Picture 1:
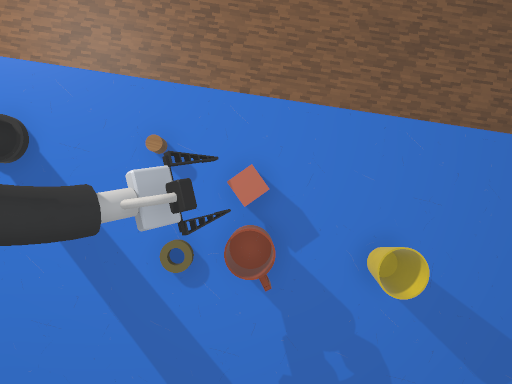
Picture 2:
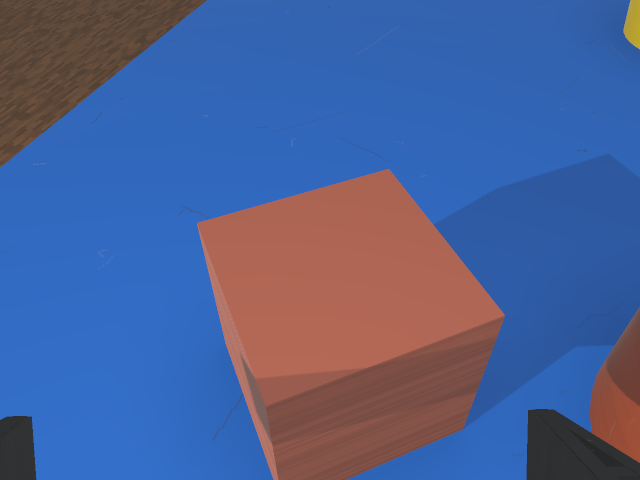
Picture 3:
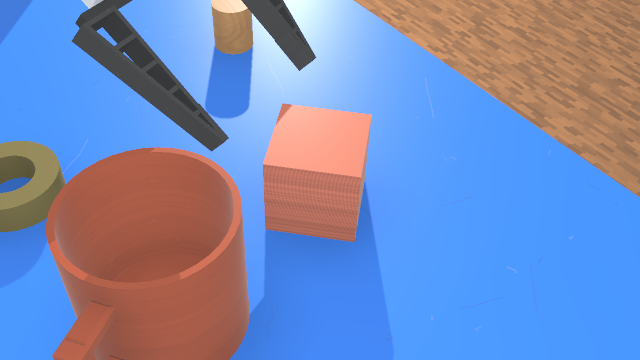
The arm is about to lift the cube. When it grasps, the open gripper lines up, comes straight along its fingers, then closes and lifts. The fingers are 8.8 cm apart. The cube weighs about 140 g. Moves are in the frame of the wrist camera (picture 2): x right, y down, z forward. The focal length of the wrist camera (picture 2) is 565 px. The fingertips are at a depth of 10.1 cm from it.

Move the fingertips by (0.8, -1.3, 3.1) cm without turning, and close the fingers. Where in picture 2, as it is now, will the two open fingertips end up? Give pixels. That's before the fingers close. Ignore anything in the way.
(134, 349) and (511, 344)

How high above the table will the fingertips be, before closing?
4.0 cm

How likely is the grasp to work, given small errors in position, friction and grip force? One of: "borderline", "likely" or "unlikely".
likely

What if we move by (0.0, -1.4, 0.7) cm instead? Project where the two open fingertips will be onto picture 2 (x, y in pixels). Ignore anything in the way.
(54, 372) and (512, 366)

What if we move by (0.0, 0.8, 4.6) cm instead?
(124, 418) and (461, 413)

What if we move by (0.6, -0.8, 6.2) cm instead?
(164, 346) and (469, 342)
